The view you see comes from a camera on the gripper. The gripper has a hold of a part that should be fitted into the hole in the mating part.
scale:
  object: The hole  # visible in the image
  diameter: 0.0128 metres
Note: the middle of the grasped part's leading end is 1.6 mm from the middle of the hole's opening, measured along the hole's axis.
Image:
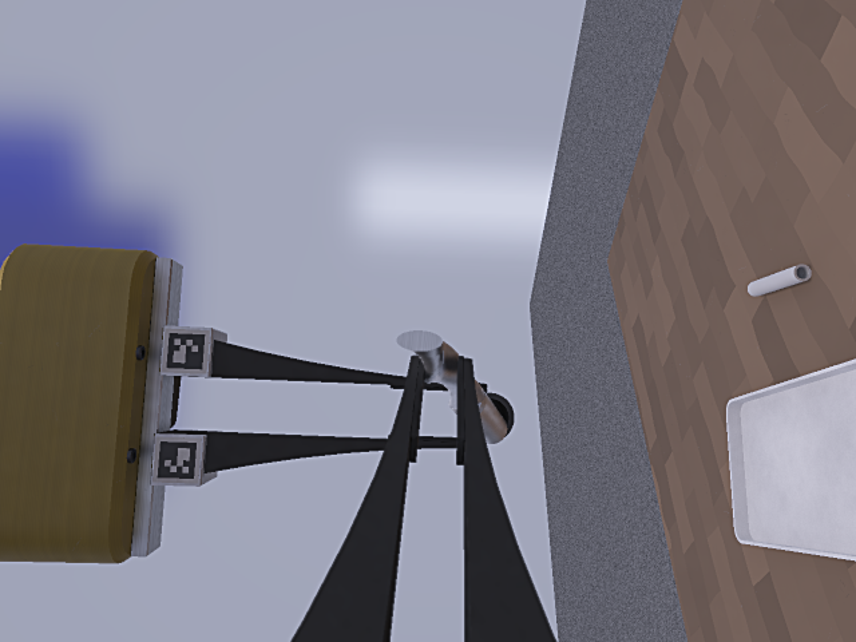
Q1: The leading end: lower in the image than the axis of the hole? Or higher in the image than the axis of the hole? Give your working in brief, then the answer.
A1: Leading end at [492, 429], hole at [490, 417]
Gap along the axis ≈ 1.6 mm
Pushed straight in, it lands at [492, 429]
Its miss has a component of 11.7 px toward the bottom of the picture
Scale that way ≈ 2.96 px/mm
Offset = 11.7 / 2.96 = 4.0 mm
=> lower
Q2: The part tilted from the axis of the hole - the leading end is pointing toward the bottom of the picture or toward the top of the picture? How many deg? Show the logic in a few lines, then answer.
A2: Leading end at [492, 429]
50 mm back along its center line: [460, 391]
If it were straight, that would be at [507, 440]
The difference has a component of 48.9 px toward the top of the picture
At about 3.78 px/mm, that's 48.9 / 3.78 = 12.9 mm
Its rear end leans asin(12.9 / 50) = 15° that way, so its leading end points toward the bottom of the picture
=> down, 15°
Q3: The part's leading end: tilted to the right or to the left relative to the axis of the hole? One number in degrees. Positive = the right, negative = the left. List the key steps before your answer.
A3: Leading end at [492, 429]
50 mm back along its center line: [460, 391]
If it were straight, that would be at [507, 440]
The difference has a component of 45.5 px to the left
At about 3.75 px/mm, that's 45.5 / 3.75 = 12.1 mm
Its rear end leans asin(12.1 / 50) = 14° that way, so its leading end points to the right
=> 14
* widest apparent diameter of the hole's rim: 38 px
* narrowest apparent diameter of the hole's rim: 37 px
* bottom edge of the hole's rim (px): [490, 436]
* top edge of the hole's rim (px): [489, 398]
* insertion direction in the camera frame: [0.02, 0.11, 0.99]
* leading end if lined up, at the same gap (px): [490, 417]
